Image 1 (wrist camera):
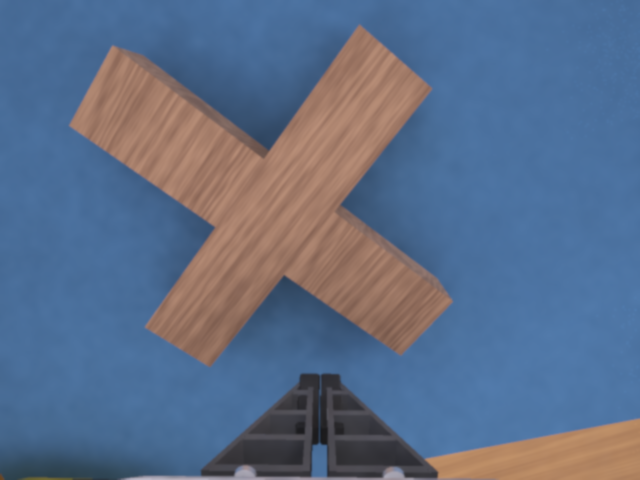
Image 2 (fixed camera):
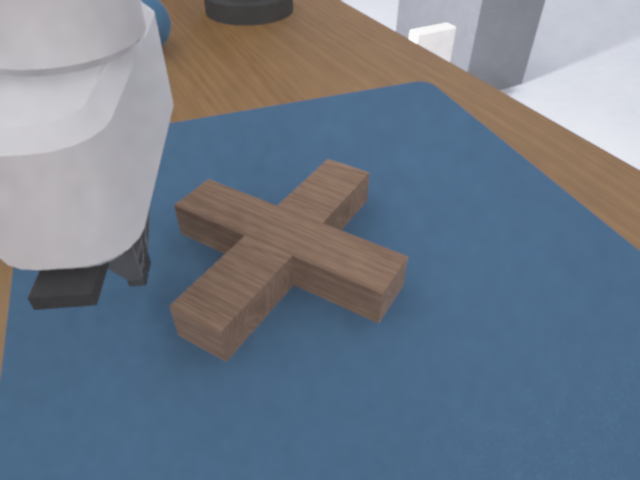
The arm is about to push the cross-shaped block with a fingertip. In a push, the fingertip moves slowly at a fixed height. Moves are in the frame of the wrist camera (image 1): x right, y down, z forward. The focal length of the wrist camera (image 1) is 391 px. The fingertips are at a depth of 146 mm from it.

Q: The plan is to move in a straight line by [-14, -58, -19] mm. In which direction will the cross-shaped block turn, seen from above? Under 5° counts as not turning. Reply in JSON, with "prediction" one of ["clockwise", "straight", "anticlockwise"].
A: {"prediction": "straight"}

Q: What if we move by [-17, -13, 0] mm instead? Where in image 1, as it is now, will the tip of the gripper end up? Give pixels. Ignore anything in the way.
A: [273, 345]

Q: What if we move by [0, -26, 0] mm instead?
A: [320, 311]
